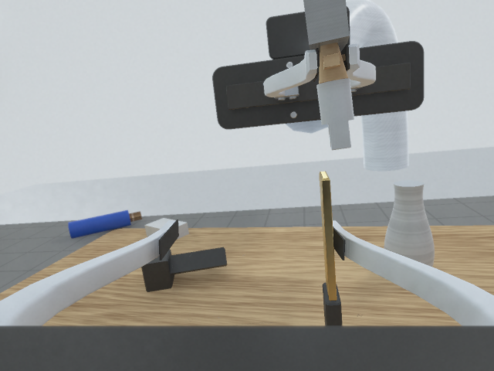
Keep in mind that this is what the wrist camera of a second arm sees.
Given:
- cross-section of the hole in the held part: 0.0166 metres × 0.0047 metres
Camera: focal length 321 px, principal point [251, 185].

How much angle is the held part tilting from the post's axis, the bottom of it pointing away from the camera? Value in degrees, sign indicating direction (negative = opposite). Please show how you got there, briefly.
If it were straight, the held part would be seen about 83° from end-on
It's seen about 85° from end-on
Its upper end leans 85 - 83 = 2° away from the camera, so its bottom points towards the camera
Answer: -2

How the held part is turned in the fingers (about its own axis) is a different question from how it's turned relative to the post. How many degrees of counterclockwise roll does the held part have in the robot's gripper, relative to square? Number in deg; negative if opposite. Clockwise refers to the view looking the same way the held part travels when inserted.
-5

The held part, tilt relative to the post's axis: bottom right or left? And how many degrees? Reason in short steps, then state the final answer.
Bottom at [340, 147]
50 mm back along its center line: [325, 20]
If it were straight, that would be at [333, 16]
The difference has a component of 9.0 px left
At about 2.7 px/mm, that's 9.0 / 2.7 = 3.3 mm
Its upper end leans asin(3.3 / 50) = 4° that way, so its bottom points right
Answer: Right, 4°

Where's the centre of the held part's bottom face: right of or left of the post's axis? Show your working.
Bottom at [340, 147], post at [324, 174]
Gap along the axis ≈ 11.0 mm
Pushed straight on, it lands at [341, 173]
Its miss has a component of 17.3 px right
Scale that way ≈ 2.43 px/mm
Offset = 17.3 / 2.43 = 7.1 mm
Answer: Right

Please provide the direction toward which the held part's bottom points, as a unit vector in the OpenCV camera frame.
[0.16, 0.97, 0.16]

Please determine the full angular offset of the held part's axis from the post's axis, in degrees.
5°
